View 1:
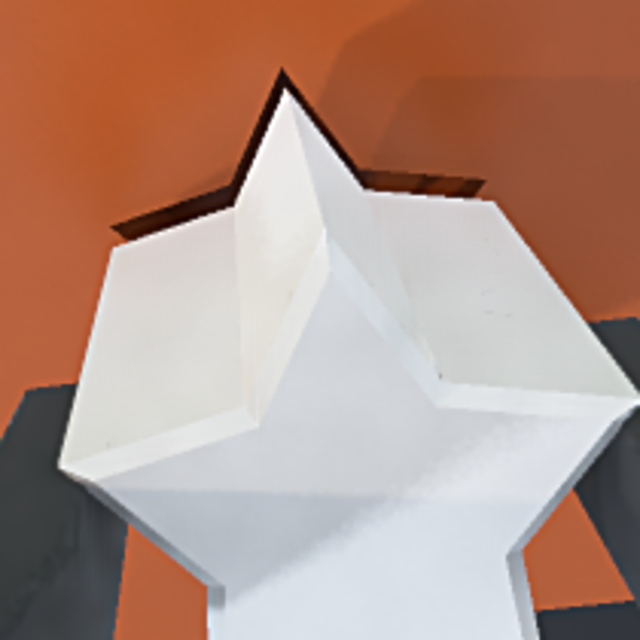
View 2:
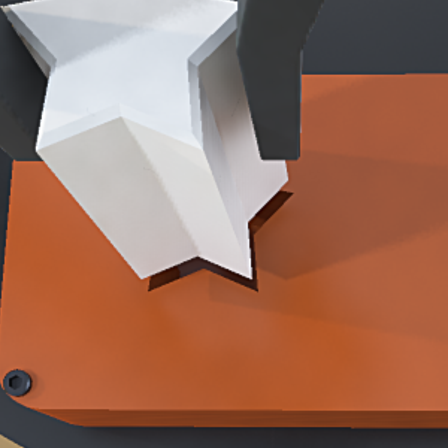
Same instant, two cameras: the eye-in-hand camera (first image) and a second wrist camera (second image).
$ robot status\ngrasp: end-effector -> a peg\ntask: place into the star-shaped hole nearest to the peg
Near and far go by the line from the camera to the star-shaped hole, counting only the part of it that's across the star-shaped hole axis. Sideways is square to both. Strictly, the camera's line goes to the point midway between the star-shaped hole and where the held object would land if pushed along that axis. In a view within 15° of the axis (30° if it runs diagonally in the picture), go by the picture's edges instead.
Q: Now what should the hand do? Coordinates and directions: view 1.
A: It's lined up and straight, so guide it straight in.
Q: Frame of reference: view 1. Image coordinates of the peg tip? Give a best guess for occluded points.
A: [308, 280]
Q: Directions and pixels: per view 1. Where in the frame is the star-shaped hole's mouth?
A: [304, 262]
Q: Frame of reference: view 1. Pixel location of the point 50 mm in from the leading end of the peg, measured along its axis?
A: [350, 483]
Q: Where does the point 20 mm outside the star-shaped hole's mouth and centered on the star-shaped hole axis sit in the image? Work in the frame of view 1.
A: [316, 320]
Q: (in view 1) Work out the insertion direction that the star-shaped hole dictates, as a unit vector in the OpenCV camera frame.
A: [0.02, -0.24, 0.97]
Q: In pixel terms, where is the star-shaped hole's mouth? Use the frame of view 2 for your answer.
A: [205, 220]
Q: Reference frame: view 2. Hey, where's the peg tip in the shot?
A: [200, 209]
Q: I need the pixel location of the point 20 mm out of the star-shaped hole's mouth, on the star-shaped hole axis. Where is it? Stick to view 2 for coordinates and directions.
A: [187, 179]
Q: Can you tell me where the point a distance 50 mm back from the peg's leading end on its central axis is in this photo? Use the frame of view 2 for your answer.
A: [137, 70]
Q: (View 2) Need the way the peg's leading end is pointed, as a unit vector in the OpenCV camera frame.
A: [0.02, 0.18, 0.98]
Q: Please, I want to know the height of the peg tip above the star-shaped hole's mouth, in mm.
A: 6 mm
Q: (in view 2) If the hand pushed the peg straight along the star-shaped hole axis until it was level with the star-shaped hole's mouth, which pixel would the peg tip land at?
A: [205, 221]
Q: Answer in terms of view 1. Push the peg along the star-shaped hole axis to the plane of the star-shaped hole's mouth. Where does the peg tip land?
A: [304, 264]
